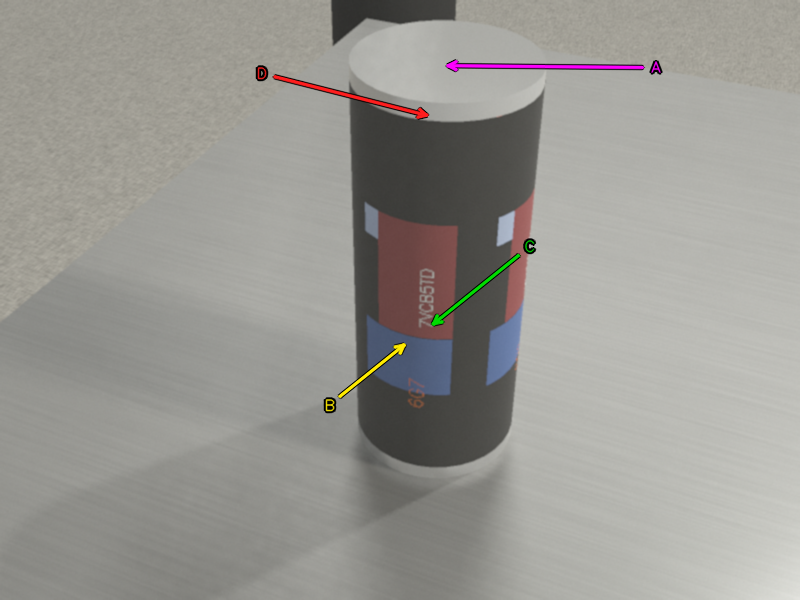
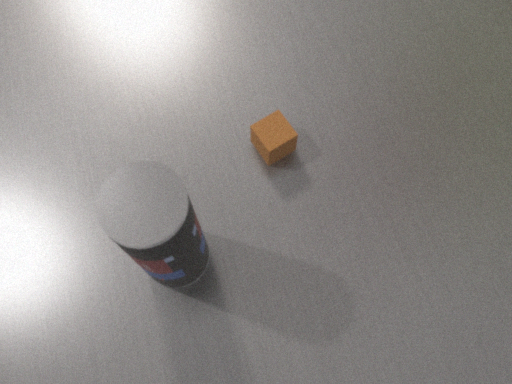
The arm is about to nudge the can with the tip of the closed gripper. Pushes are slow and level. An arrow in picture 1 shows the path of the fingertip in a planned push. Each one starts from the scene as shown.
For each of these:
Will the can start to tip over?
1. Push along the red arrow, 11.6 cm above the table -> Yes.
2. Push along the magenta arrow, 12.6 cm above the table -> Yes.
